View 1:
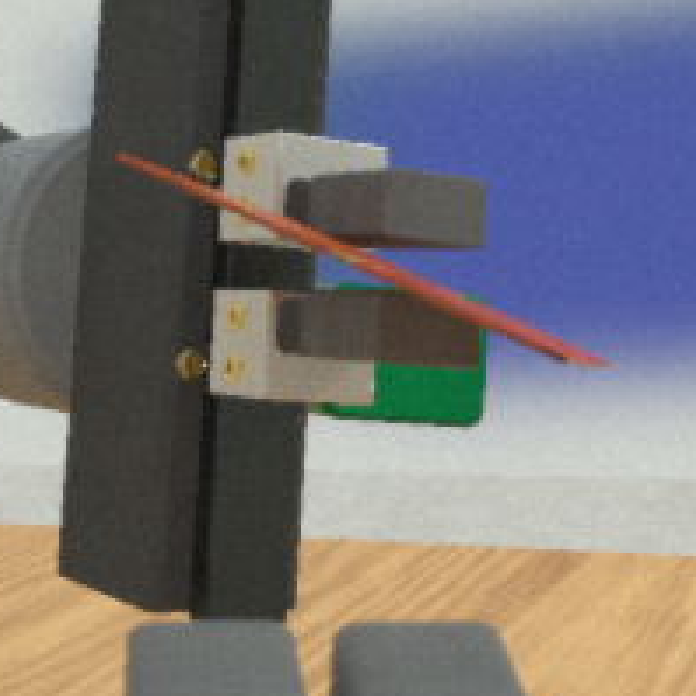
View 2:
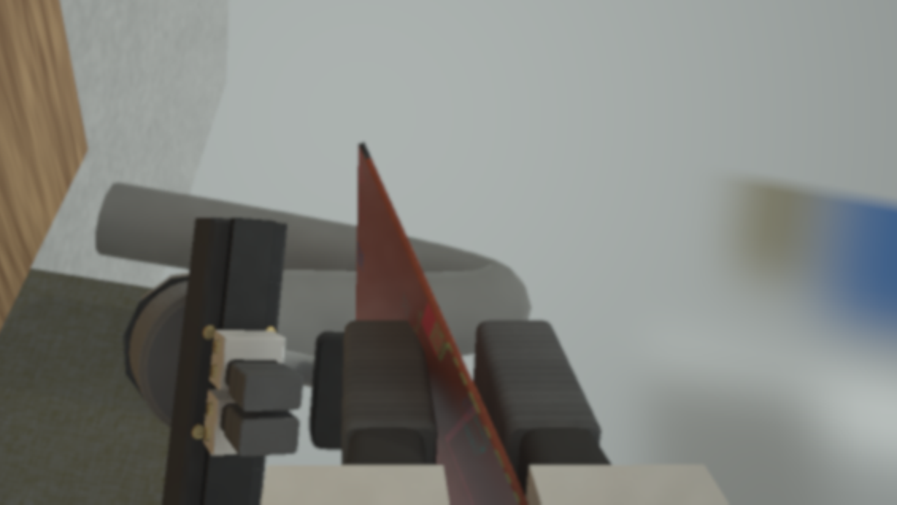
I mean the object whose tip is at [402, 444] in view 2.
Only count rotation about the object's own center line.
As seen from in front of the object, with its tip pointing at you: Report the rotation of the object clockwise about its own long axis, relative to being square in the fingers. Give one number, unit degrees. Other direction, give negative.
21.3
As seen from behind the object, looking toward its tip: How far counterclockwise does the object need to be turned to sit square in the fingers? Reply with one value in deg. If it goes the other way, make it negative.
-21.3
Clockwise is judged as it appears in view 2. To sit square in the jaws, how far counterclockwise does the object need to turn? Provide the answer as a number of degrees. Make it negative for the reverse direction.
-21.3
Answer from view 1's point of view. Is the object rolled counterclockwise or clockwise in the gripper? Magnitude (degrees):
clockwise, 21.3°
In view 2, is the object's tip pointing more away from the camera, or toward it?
away
